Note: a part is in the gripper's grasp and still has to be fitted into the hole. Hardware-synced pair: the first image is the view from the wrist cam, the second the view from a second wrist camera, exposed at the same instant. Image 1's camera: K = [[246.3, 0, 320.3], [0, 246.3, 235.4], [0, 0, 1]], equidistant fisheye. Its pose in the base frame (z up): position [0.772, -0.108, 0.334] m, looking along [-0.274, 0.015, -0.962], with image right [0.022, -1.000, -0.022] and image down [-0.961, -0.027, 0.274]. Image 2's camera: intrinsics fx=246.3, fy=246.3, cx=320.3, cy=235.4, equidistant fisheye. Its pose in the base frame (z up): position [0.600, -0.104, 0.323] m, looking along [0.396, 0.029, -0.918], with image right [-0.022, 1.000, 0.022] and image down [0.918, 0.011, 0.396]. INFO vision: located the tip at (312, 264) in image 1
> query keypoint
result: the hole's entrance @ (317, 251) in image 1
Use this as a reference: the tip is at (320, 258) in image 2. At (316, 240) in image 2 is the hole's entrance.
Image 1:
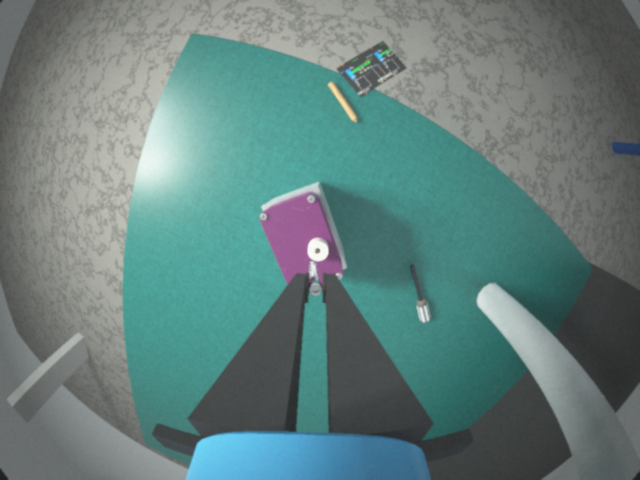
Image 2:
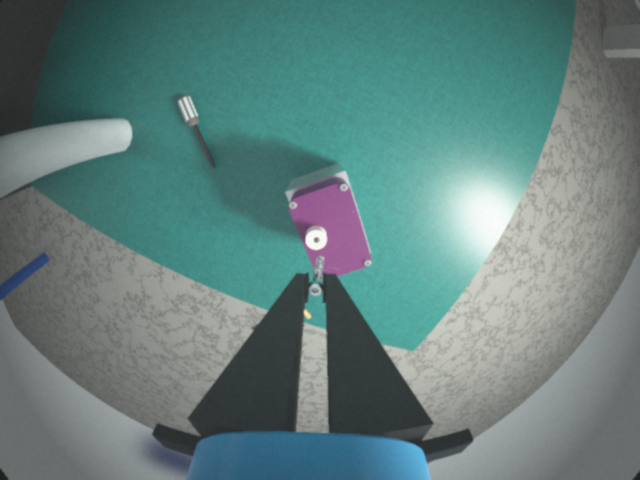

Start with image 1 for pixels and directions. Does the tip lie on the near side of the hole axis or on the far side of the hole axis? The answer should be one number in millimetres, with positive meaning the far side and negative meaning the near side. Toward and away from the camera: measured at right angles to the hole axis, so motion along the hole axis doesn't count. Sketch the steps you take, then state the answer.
Image 1: tip at (312, 264), hole at (317, 251)
Image 2: tip at (320, 258), hole at (316, 240)
Let g be the gap along the axis, d the offset away from image 1's camera, and s the offset to the right in image 1
s ≈ -3.2 mm
In image 1 it looks 11.3 mm out along the axis: 0.33 g + 0.94 d + 0.02 s = 11.3
In image 2 it looks 15.0 mm out along the axis: 0.41 g - 0.9 d - 0.11 s = 15.0
Solving: g = 35.2 mm, d = -0.3 mm
Final answer: -0.3
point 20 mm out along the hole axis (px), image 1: (317, 259)
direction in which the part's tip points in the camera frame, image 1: [-0.08, -0.27, 0.96]
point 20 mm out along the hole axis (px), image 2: (316, 249)
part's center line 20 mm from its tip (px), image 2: (318, 271)
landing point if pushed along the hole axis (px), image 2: (319, 240)
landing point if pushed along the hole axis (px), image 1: (314, 250)

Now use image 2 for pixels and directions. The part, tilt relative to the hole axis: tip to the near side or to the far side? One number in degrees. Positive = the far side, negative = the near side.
0
